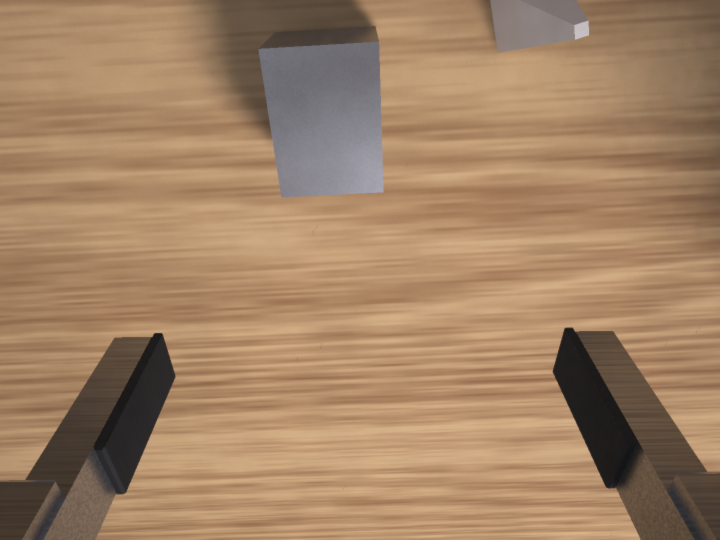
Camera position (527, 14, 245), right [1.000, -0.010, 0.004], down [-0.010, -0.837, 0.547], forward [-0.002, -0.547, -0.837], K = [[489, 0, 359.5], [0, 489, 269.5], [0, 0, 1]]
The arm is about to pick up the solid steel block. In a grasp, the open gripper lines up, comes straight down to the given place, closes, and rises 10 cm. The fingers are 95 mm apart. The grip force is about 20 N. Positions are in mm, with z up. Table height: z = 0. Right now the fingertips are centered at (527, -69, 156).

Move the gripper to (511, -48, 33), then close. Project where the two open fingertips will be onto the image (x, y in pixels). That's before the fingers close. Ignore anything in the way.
(212, 122) and (432, 119)

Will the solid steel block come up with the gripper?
Yes
